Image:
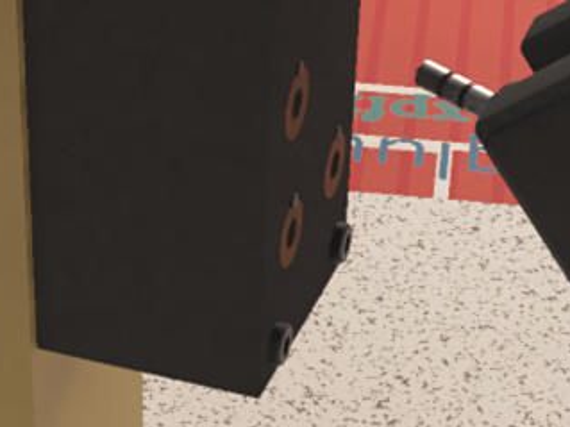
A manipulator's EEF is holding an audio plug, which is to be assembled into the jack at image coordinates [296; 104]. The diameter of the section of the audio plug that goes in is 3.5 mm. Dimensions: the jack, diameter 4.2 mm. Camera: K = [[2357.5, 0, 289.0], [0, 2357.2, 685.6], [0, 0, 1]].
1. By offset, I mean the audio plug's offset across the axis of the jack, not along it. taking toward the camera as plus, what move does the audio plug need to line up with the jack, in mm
+7.2 mm
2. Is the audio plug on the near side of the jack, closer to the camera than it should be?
No
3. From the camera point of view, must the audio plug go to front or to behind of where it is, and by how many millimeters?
To front, 7.2 mm
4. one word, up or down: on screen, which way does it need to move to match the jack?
down
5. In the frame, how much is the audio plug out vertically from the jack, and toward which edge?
6.7 mm, toward the top edge
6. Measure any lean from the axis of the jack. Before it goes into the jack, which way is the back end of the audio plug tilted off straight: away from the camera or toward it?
The back end is tilted 23° toward the camera.
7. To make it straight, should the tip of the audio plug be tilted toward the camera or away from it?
The tip should be tilted 23° toward the camera.
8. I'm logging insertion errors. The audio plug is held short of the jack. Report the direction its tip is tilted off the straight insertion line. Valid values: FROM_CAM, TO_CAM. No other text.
FROM_CAM
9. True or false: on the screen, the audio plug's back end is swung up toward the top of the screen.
False
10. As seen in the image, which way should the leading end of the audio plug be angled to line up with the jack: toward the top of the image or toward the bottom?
bottom
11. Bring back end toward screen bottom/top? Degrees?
Toward screen top, 13°
